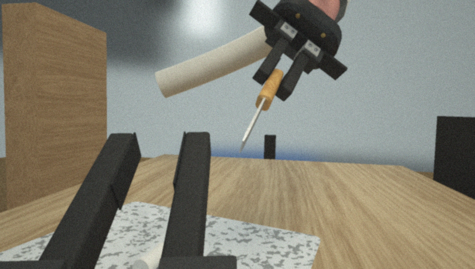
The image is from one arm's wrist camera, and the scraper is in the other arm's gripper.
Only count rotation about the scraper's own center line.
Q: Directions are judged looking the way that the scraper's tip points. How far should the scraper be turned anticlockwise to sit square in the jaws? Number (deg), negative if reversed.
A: 19
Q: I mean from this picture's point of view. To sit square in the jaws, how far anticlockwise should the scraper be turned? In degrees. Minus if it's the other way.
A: -19
